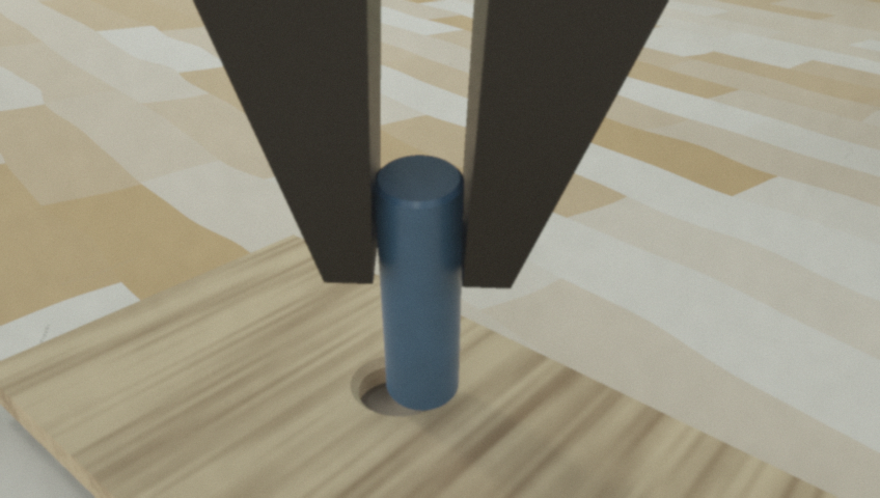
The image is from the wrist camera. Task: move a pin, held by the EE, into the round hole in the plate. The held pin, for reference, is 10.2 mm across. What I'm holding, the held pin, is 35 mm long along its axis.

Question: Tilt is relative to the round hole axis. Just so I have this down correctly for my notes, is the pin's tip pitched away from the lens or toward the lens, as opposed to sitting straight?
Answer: Away
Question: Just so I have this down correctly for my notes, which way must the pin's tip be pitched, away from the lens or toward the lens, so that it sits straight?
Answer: Toward
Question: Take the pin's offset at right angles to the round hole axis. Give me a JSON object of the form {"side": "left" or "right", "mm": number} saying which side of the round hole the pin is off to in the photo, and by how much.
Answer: {"side": "right", "mm": 3}
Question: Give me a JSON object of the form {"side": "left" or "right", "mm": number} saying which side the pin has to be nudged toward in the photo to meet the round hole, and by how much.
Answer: {"side": "left", "mm": 3}
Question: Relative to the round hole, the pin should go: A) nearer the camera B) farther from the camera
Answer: B
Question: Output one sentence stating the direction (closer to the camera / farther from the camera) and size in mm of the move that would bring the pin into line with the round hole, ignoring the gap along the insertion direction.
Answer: Move it 3 mm farther from the camera.
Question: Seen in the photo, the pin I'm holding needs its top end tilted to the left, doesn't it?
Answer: No
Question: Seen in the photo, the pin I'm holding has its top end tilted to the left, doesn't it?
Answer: Yes
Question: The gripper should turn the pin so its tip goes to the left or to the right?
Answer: So the tip goes to the left.
